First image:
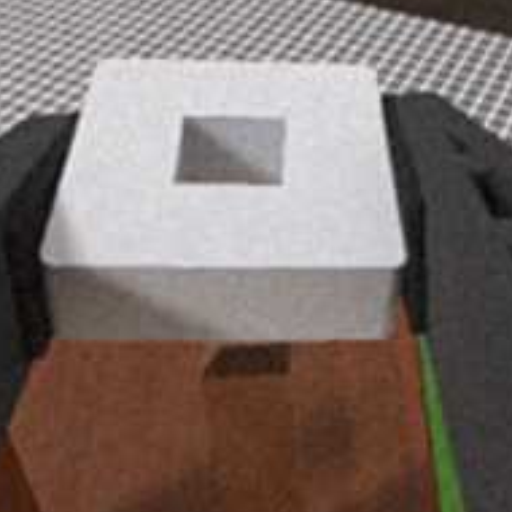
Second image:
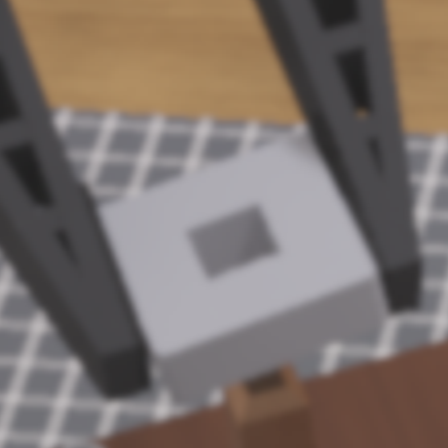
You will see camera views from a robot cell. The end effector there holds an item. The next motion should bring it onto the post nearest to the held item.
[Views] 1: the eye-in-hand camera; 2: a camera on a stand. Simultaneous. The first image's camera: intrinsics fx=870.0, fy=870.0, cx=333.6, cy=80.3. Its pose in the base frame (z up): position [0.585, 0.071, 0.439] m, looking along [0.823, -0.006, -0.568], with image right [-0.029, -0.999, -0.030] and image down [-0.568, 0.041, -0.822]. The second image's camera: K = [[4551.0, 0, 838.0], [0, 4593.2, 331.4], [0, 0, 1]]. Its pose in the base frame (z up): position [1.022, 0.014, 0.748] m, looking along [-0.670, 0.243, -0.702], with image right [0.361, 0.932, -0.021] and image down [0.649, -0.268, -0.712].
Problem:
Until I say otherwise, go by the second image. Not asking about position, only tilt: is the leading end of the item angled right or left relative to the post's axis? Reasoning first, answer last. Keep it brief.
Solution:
Leading end at (248, 293)
10 mm back along its center line: (230, 231)
If it were straight, that would be at (238, 229)
The difference has a component of 8.8 px left
At about 8.86 px/mm, that's 8.8 / 8.86 = 1.0 mm
Its upper end leans asin(1.0 / 10) = 6° that way, so its leading end points right
Answer: right
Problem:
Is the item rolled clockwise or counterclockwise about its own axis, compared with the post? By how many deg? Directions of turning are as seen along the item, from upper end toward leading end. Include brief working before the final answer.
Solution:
Across its leading end, its midline runs from (140, 334) to (355, 252)
Matched to the post, that would run from (139, 332) to (356, 254)
So it's rolled about 2° counterclockwise
Answer: counterclockwise, 2°
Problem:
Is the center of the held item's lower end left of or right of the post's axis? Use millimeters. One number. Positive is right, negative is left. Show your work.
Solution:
Leading end at (248, 293), post at (262, 378)
Gap along the axis ≈ 14.0 mm
Pushed straight on, it lands at (262, 379)
Its miss has a component of 0.6 px left
Scale that way ≈ 8.58 px/mm
Offset = 0.6 / 8.58 = 0.1 mm
Answer: -0.1
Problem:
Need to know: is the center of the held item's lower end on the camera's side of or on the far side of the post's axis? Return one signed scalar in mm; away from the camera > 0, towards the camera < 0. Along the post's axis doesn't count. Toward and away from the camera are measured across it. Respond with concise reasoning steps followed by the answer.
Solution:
The second image: leading end at (248, 293), post at (262, 378)
The first image: leading end at (232, 221), post at (245, 326)
Let g be the gap along the axis, d the offset away from the second image's camera, and s the offset to the right in the second image
s ≈ -0.1 mm
In the second image it looks 9.9 mm out along the axis: 0.71 g + 0.7 d = 9.9
In the first image it looks 9.1 mm out along the axis: 0.65 g - 0.72 d + 0.25 s = 9.1
Solving: g = 14.0 mm, d = 0.0 mm
Answer: 0.0
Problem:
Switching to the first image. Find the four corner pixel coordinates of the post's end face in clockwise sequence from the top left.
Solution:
(222, 308), (270, 306), (268, 344), (219, 347)
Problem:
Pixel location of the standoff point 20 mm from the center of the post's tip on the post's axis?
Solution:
(224, 171)
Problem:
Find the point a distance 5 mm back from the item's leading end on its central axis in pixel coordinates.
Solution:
(232, 179)
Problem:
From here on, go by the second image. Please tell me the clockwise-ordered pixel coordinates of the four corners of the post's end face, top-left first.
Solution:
(237, 370), (276, 359), (287, 386), (248, 397)
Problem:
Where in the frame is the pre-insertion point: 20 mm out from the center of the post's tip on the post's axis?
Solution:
(243, 254)
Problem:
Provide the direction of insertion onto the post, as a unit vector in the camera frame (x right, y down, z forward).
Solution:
[0.02, 0.71, 0.70]
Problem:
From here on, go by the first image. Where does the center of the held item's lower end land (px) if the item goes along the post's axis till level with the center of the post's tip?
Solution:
(246, 325)
